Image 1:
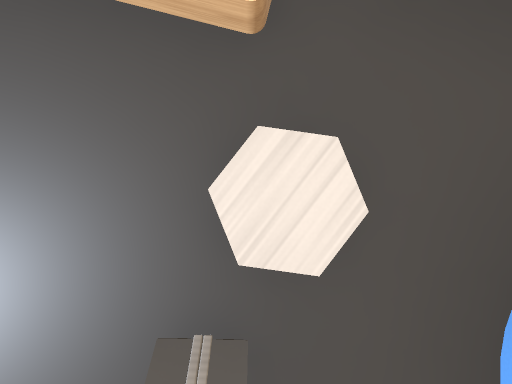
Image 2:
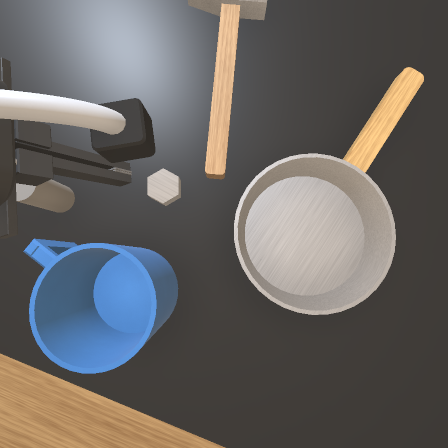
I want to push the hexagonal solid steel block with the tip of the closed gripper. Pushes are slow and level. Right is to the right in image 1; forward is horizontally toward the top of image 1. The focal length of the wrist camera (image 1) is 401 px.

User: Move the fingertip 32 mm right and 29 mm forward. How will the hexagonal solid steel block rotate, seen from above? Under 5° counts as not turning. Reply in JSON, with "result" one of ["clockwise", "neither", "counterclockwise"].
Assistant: {"result": "counterclockwise"}

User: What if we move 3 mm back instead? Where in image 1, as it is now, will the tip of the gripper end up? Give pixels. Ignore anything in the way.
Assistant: (204, 372)
